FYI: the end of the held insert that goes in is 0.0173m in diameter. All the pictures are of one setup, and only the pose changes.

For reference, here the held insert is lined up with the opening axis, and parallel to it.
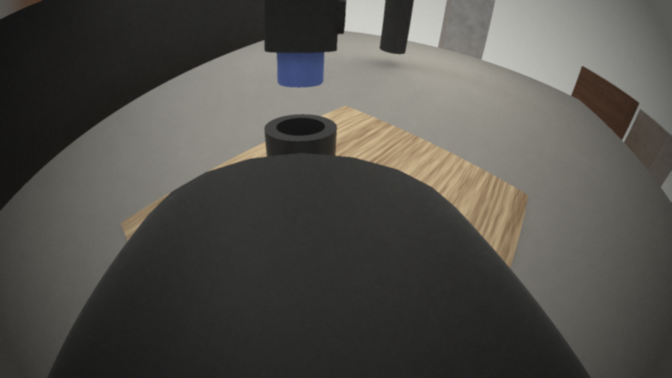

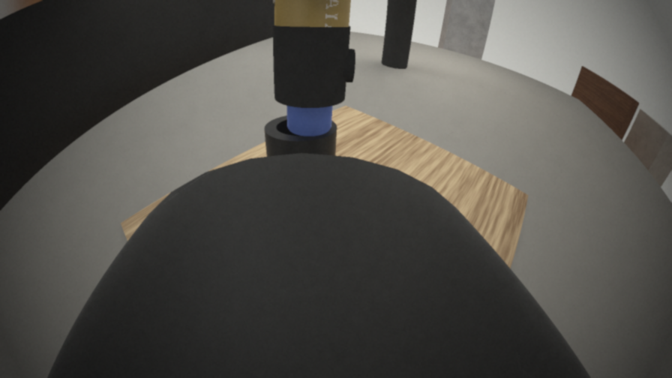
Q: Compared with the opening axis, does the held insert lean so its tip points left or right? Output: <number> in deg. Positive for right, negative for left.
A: -0.3

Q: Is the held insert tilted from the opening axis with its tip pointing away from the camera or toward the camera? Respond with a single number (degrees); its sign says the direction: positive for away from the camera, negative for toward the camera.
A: +3.6

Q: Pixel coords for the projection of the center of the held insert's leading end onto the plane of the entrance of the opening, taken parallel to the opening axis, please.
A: (309, 128)

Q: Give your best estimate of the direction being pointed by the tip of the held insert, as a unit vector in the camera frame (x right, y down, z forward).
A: [-0.06, 0.78, 0.62]

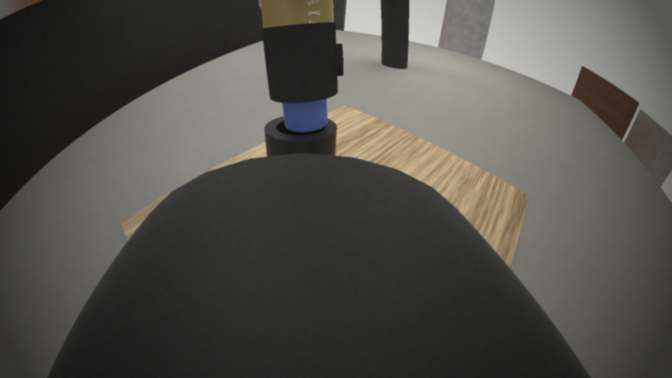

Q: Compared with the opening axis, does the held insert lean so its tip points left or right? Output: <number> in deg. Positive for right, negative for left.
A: +4.8

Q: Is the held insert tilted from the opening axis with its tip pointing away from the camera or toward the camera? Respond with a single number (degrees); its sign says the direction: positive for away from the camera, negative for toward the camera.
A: +0.1

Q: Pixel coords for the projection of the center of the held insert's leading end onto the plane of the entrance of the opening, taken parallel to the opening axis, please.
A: (306, 125)

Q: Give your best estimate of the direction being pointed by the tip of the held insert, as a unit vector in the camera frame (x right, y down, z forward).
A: [0.04, 0.81, 0.58]

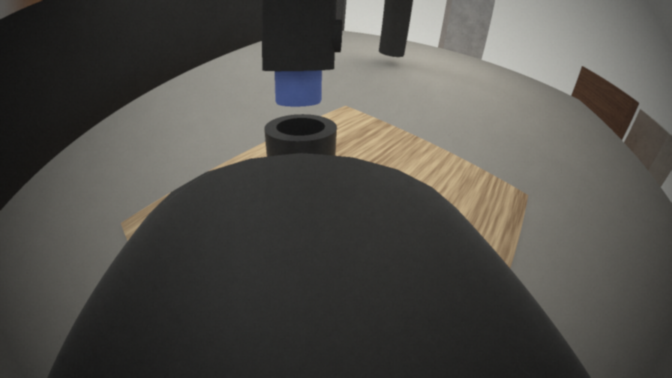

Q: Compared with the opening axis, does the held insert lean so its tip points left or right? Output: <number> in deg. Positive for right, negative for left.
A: +0.3

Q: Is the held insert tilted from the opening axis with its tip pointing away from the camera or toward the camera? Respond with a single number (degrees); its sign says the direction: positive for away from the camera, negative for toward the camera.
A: -5.6

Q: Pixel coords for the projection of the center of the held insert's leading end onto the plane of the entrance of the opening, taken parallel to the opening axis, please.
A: (298, 128)

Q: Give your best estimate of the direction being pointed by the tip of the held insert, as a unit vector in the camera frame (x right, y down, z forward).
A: [-0.03, 0.87, 0.49]

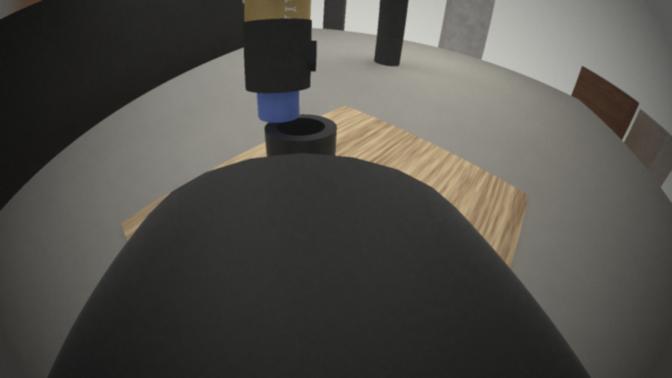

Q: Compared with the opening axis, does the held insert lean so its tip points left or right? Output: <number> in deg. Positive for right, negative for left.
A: -0.2

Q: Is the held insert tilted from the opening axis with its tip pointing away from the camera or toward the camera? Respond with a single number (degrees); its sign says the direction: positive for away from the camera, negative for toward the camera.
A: -2.3

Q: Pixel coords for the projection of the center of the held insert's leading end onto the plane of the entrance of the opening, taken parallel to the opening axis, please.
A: (279, 121)

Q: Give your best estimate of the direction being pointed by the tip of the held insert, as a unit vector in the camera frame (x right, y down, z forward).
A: [-0.04, 0.84, 0.54]

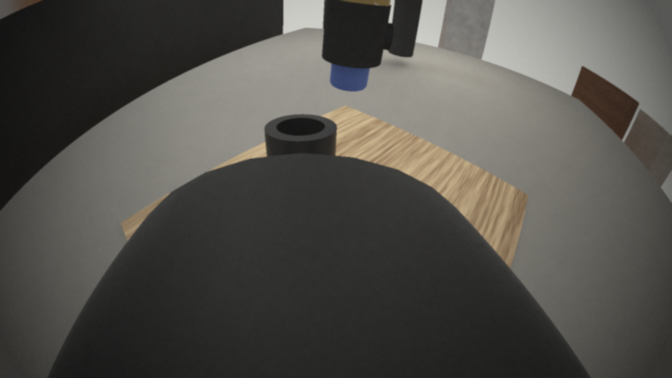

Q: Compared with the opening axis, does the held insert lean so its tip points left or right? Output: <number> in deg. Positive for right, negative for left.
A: -2.3

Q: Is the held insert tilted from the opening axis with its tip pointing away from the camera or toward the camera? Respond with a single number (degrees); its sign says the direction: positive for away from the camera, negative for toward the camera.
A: +11.4

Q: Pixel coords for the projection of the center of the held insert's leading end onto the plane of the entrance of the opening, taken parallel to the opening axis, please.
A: (346, 109)

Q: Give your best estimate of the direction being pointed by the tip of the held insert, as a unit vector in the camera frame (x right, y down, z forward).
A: [-0.09, 0.69, 0.72]

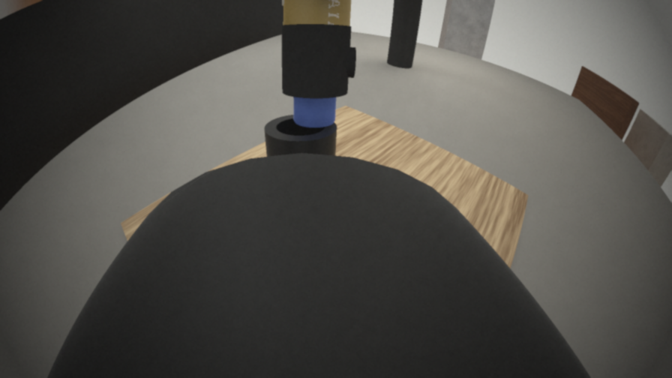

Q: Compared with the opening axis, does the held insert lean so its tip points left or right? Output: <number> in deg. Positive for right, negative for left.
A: +0.1

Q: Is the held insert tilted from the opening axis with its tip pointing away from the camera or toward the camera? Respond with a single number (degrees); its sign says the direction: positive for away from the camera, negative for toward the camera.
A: -1.8

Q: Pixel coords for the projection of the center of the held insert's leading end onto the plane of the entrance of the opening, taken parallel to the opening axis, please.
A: (314, 121)

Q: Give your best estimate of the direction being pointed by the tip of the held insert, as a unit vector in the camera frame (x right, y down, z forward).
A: [-0.04, 0.83, 0.55]

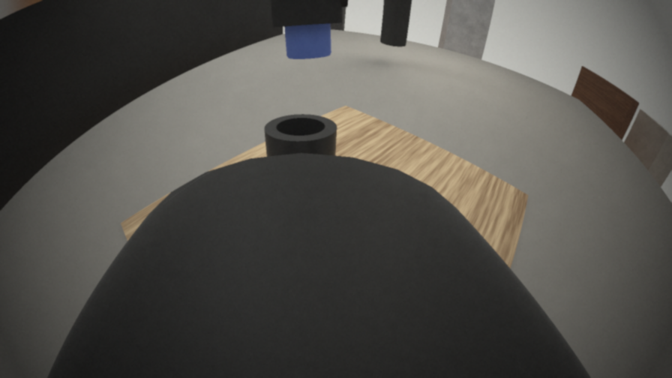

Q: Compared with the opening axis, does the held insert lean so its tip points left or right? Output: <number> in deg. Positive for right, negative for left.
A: +4.4

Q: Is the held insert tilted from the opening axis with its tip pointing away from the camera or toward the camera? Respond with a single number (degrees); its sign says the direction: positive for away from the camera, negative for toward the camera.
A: +1.6

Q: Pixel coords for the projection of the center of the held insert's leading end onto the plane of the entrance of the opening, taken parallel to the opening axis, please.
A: (308, 120)

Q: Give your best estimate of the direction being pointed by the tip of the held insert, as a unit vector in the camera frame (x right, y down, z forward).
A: [0.03, 0.80, 0.60]
